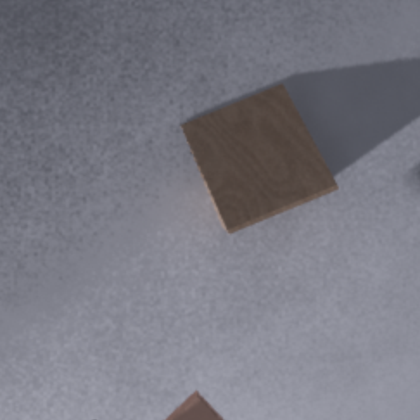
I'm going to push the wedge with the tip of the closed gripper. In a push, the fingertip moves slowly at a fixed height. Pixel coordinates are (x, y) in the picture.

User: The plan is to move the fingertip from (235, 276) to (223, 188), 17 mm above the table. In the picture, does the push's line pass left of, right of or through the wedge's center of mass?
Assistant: Left of it

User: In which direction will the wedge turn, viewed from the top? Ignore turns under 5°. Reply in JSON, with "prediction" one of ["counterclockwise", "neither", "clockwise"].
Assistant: {"prediction": "clockwise"}
